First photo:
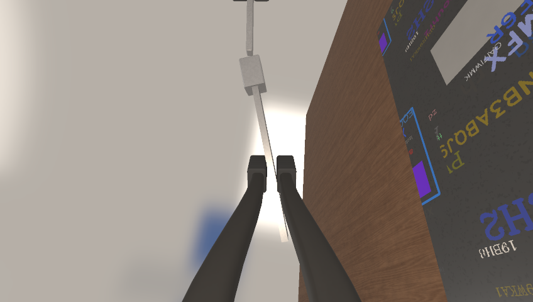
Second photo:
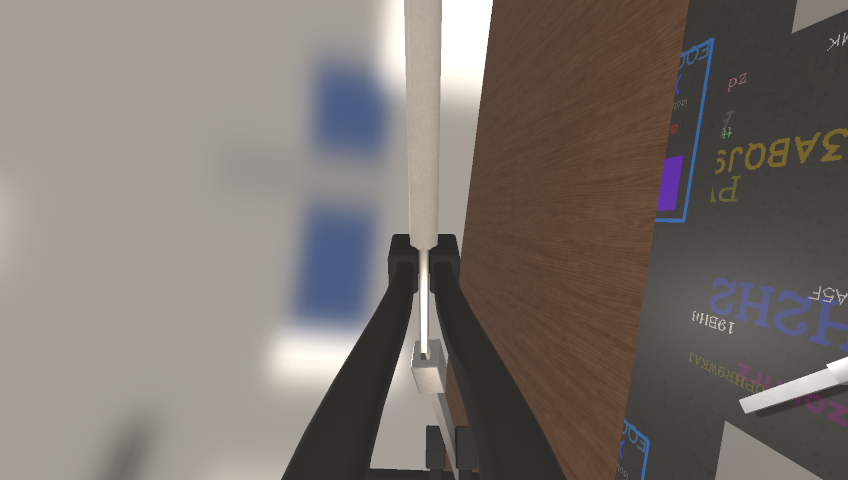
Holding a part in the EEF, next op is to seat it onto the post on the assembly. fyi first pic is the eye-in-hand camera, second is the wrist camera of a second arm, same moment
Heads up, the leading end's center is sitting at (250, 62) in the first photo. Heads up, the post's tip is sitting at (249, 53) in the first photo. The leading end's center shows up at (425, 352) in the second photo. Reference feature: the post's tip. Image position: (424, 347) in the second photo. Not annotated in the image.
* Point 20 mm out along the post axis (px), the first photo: (248, 94)
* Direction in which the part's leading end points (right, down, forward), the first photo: [-0.19, -0.98, 0.12]
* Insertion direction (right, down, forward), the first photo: [0.00, -0.99, 0.15]
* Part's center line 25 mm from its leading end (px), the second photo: (438, 398)
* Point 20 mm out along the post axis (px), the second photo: (424, 388)
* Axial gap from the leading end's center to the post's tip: 3.7 mm
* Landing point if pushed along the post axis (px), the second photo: (425, 344)
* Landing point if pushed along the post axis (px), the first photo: (250, 55)
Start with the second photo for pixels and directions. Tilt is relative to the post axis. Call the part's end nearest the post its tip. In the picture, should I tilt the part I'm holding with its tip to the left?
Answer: No
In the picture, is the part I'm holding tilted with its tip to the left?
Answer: Yes
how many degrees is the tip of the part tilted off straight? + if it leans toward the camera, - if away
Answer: +1.6°
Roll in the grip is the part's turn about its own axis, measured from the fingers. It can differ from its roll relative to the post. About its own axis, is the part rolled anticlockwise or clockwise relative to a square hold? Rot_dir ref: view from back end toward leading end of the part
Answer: Anticlockwise
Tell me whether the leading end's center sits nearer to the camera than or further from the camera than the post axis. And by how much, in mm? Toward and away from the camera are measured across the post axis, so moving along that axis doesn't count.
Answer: 1.4 mm further
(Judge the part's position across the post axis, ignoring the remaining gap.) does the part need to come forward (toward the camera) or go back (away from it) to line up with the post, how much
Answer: forward, 1.4 mm
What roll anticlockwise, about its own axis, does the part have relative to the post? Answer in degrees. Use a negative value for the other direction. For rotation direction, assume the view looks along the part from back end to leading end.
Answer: 4.3
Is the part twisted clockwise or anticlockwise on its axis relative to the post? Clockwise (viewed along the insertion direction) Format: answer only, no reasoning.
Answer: Anticlockwise
